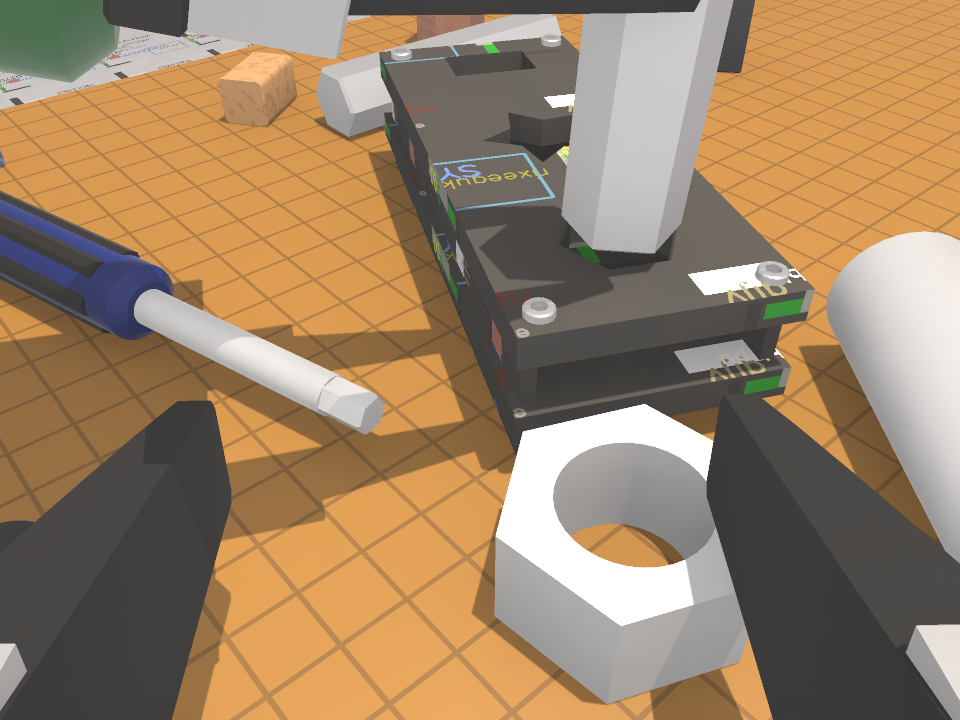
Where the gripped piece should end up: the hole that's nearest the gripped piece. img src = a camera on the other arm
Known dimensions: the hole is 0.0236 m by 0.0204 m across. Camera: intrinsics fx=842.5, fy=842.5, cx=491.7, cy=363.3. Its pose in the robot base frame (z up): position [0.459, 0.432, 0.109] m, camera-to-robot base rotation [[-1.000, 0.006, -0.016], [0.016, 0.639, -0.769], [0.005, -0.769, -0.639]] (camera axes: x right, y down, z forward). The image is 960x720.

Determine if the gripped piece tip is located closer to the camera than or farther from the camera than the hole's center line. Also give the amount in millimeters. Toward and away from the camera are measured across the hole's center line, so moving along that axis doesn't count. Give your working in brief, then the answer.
Tip at (620, 223), hole at (618, 235)
Gap along the axis ≈ 4.3 mm
Pushed straight in, it lands at (618, 243)
Its miss has a component of 7.5 px closer to the camera
Scale that way ≈ 2.7 px/mm
Offset = 7.5 / 2.7 = 2.8 mm
Answer: closer, 2.8 mm

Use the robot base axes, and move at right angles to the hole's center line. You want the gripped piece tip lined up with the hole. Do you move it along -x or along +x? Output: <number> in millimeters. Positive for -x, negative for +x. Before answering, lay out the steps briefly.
Move right ≈ 0.0 mm, along [-0.98, 0.19, 0.00]
Move farther from the camera ≈ 2.8 mm, along [-0.19, -0.98, 0.00]
x: 0.0 × -0.98 + 2.8 × -0.19 = -0.5 mm
Answer: 0.5

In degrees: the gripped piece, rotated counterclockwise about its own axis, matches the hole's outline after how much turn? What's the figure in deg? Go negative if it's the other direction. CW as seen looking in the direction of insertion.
19

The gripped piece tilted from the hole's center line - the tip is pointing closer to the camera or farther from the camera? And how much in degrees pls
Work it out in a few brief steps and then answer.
Tip at (620, 223)
30 mm back along its center line: (646, 72)
If it were straight, that would be at (638, 64)
The difference has a component of 6.0 px closer to the camera
At about 2.22 px/mm, that's 6.0 / 2.22 = 2.7 mm
Its top leans asin(2.7 / 30) = 5° that way, so its tip points farther from the camera
Answer: farther, 5 degrees

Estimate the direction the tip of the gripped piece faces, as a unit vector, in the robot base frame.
[0.03, -0.10, -0.99]

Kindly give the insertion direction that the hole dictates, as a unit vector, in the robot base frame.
[0.00, 0.00, -1.00]

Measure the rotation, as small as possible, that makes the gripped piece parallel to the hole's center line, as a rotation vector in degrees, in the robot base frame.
[6, 2, 0]

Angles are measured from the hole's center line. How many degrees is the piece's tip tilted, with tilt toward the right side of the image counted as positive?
-3°

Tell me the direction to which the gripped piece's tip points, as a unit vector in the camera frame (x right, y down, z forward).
[-0.03, 0.70, 0.71]

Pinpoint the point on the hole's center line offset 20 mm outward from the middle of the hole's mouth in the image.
(630, 138)

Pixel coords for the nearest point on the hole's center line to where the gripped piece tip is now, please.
(621, 216)

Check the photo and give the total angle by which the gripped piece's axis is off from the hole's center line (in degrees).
6 degrees
